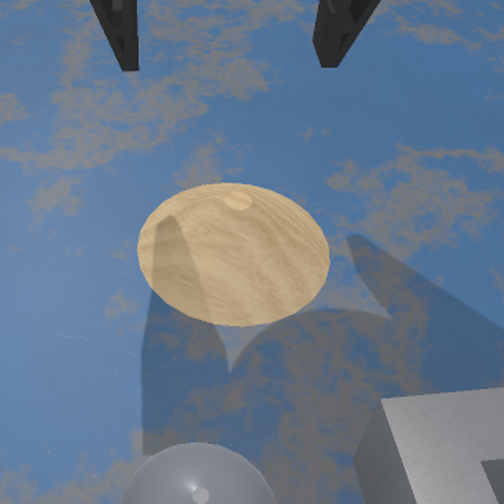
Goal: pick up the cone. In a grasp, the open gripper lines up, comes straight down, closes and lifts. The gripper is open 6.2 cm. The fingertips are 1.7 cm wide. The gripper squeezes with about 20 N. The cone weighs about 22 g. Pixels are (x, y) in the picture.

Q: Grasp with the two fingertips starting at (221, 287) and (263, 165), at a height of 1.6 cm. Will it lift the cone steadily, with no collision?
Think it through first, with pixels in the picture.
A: Way in: clear.
The fingers overlap it by 0.9 cm from their tips.
They meet a corner or a slope.
That's too steep for friction to hold.
Answer: No
